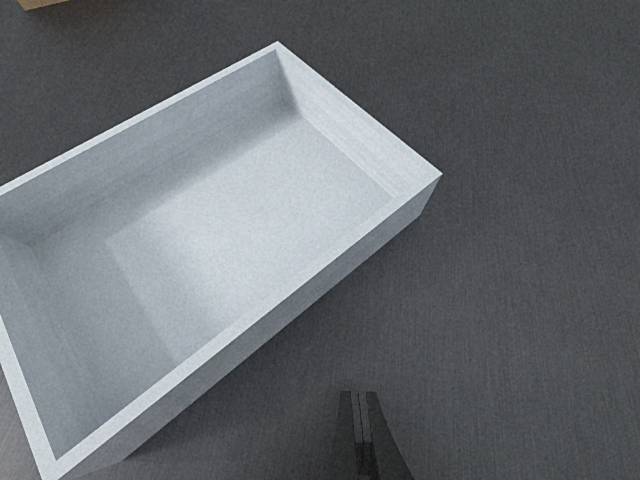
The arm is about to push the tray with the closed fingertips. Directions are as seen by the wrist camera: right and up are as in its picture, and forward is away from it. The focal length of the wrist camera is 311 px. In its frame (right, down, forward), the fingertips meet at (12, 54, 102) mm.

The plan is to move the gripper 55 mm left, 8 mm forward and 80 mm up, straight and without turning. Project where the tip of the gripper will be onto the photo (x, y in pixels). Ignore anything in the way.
(198, 167)

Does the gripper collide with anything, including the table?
Yes
